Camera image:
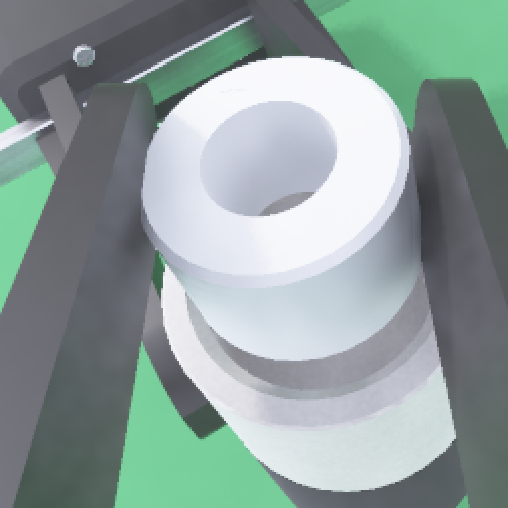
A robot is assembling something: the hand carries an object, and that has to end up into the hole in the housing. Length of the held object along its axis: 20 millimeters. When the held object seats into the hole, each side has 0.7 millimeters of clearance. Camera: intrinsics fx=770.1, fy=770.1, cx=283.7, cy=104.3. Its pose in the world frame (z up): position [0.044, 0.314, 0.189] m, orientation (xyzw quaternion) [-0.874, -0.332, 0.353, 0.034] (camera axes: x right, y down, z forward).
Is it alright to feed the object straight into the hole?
Yes. It's lined up and straight, so push it straight in.

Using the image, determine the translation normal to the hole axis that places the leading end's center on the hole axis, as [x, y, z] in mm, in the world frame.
[0.2, 0.3, -0.2]

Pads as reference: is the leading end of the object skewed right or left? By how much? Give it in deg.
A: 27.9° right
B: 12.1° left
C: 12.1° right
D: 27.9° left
C

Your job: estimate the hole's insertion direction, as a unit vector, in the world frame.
[0.00, -0.49, -0.87]

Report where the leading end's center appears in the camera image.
(302, 242)

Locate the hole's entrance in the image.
(314, 264)

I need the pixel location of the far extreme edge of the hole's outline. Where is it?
(279, 176)

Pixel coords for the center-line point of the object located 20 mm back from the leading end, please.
(268, 156)

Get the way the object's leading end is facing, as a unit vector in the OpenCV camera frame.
[0.22, 0.63, 0.74]

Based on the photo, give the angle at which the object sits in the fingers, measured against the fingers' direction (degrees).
76.3°

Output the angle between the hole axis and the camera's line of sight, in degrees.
30.7°

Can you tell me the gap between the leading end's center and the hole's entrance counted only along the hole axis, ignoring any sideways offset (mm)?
6.2 mm

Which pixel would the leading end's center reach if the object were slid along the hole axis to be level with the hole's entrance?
(311, 264)

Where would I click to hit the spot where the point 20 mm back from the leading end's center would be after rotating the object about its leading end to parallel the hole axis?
(268, 155)
